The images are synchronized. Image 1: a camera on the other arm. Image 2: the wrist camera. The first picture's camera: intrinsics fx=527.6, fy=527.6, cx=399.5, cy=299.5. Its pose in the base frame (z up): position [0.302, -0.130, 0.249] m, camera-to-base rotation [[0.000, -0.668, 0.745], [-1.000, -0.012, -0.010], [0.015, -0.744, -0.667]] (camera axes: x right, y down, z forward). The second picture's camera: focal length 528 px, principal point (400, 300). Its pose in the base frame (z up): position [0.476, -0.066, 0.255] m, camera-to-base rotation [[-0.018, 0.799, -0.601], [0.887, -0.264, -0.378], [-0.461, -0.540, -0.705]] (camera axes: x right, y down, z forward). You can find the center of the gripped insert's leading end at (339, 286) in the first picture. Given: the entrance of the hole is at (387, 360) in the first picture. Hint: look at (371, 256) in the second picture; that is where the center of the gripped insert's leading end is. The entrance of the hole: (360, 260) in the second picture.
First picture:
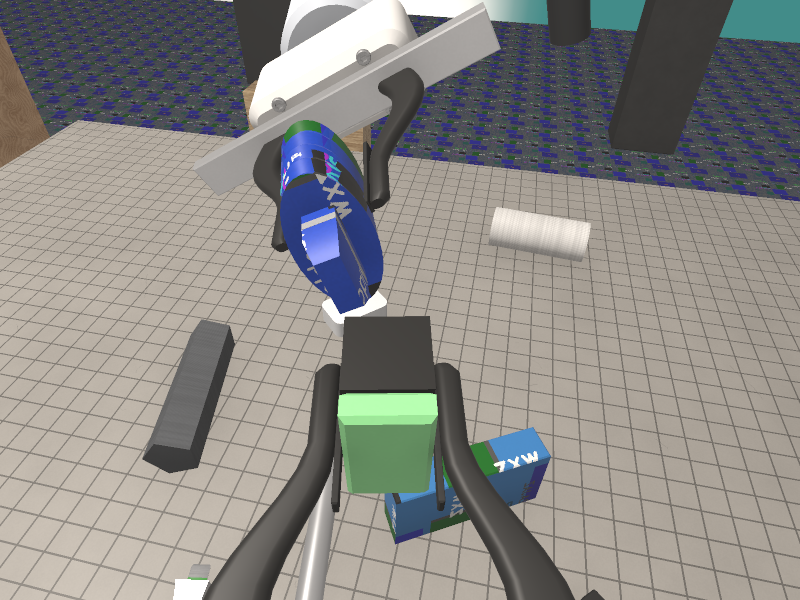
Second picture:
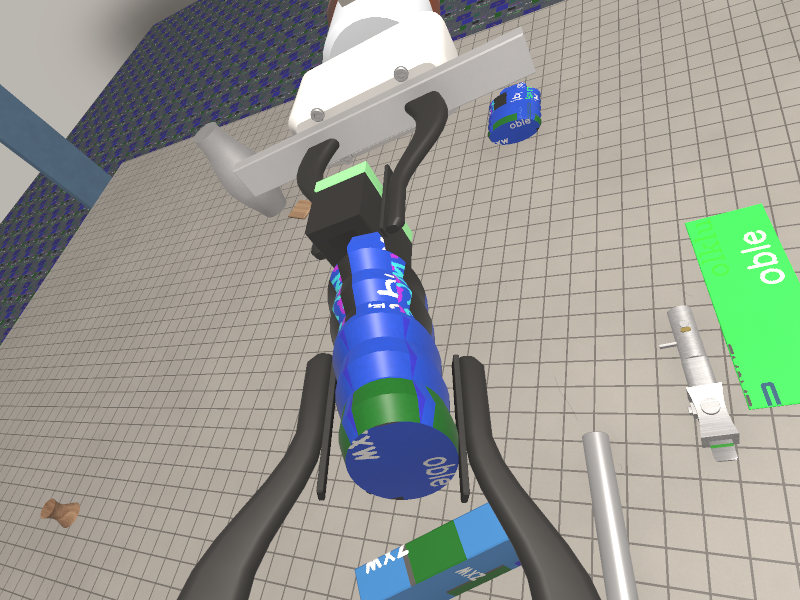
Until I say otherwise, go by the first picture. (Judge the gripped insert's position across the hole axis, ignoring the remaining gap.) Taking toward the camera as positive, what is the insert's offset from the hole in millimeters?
9.6 mm
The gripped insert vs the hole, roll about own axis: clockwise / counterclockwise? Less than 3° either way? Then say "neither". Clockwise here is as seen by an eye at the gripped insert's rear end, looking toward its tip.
Clockwise
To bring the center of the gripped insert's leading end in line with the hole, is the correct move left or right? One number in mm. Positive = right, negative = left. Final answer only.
11.1
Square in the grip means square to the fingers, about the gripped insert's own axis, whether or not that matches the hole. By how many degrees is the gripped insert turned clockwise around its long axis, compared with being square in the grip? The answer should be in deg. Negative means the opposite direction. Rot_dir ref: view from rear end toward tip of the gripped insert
-10
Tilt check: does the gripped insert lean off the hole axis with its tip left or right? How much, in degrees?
Right, 8°
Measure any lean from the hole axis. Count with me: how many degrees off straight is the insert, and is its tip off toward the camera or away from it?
7 degrees, toward the camera.
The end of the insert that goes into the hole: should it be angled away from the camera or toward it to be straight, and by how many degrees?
Away from the camera, 7°
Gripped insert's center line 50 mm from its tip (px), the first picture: (326, 182)
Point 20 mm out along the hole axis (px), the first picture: (387, 294)
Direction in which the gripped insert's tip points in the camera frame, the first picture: [0.16, 0.63, -0.76]
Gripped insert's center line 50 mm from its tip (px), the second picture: (402, 452)
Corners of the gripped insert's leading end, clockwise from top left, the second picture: (352, 237), (377, 231), (388, 273), (365, 278)
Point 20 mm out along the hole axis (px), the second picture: (353, 316)
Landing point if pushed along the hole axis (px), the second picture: (374, 222)
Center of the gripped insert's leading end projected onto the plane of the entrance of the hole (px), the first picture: (336, 330)
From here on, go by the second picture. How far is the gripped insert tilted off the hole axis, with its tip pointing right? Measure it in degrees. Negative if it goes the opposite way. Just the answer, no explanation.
-10
